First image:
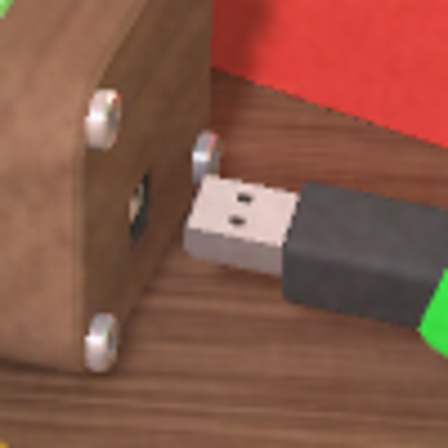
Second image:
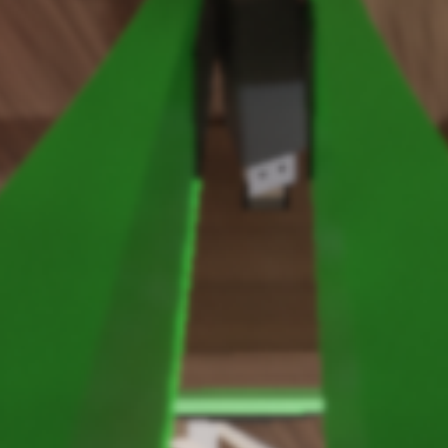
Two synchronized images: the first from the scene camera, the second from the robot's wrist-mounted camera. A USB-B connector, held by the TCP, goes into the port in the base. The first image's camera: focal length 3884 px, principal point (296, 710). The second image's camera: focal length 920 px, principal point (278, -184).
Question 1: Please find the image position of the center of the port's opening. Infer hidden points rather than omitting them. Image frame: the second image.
(266, 188)
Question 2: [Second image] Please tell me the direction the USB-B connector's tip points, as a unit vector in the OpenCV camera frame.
[0.02, 0.77, 0.64]
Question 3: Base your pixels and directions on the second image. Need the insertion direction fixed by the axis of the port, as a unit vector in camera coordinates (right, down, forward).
[0.01, 0.74, 0.68]
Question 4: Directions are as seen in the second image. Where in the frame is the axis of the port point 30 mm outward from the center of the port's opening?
(263, 99)
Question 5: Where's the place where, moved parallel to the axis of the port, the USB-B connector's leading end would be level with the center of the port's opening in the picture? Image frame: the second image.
(266, 188)
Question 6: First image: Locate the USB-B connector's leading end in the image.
(195, 220)
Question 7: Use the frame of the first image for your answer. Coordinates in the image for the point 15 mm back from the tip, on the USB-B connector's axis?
(318, 245)
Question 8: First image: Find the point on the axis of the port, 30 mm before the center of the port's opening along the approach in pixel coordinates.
(385, 252)
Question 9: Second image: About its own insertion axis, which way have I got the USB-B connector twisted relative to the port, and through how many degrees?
Counterclockwise, through 19 degrees.
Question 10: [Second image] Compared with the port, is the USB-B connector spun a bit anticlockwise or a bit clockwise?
anticlockwise
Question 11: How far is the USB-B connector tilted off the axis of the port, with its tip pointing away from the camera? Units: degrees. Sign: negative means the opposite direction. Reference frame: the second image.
-3
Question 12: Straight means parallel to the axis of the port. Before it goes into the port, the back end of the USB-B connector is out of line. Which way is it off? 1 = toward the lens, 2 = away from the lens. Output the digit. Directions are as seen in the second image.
2
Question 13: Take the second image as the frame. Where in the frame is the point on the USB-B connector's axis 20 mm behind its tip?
(262, 104)
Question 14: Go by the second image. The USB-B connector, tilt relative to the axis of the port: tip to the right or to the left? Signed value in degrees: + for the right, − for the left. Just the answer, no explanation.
1
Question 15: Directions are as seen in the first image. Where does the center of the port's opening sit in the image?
(140, 209)
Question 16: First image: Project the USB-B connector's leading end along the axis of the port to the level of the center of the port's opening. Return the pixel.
(140, 210)
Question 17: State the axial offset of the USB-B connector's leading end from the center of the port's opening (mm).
7
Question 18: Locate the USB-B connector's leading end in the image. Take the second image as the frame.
(266, 170)
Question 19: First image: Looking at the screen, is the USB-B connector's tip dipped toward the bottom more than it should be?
No
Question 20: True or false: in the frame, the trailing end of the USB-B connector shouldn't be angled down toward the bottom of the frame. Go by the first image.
True
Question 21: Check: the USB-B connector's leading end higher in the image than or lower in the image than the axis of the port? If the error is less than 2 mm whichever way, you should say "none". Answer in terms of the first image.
none
